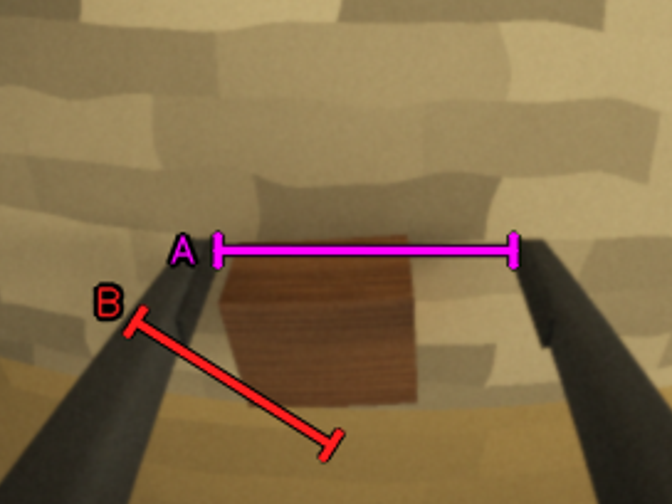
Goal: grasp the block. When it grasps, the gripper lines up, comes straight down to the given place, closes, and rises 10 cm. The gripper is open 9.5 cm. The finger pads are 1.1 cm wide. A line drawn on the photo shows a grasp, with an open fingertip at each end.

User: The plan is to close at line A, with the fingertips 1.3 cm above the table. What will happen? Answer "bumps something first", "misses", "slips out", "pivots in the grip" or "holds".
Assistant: slips out
